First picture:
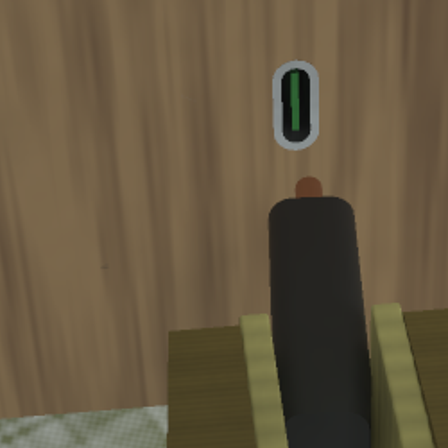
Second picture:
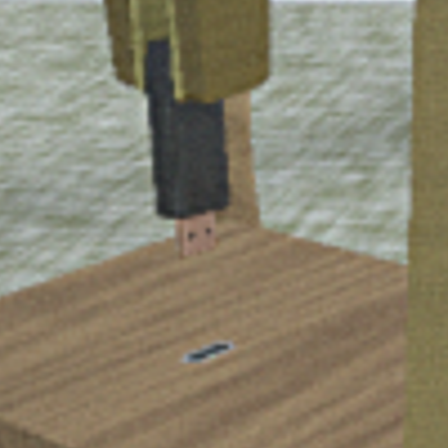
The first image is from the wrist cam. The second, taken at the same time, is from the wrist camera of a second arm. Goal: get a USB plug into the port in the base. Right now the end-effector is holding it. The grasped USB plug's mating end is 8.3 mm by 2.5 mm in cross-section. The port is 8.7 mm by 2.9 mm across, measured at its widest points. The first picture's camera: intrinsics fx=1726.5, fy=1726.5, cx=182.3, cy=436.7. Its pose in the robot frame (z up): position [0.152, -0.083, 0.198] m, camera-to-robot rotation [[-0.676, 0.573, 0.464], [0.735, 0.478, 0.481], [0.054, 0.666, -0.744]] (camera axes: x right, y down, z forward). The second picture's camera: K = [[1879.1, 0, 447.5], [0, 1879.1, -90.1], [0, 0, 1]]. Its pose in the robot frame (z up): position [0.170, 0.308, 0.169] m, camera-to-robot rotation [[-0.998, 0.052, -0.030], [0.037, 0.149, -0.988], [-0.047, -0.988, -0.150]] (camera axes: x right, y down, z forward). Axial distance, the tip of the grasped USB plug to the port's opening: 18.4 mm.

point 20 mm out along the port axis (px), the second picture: [201, 242]
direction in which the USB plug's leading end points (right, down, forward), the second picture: [0.07, 1.00, 0.06]
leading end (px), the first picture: [309, 213]
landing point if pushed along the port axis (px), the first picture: [289, 111]
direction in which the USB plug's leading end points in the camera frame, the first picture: [0.02, -0.63, 0.78]
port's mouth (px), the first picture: [296, 105]
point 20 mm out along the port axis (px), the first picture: [317, 218]
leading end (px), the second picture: [196, 251]
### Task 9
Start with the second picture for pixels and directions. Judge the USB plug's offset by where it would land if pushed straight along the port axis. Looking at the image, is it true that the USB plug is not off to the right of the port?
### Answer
Yes
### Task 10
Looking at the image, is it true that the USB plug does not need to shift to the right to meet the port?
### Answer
No
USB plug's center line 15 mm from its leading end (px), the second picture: [190, 165]
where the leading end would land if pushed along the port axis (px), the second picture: [203, 352]
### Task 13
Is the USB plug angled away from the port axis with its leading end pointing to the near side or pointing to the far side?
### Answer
near side
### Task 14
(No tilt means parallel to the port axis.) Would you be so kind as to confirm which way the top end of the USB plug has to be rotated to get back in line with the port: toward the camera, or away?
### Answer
Toward
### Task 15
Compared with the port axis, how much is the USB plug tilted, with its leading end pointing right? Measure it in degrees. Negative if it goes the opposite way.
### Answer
0.3
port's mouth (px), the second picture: [208, 352]
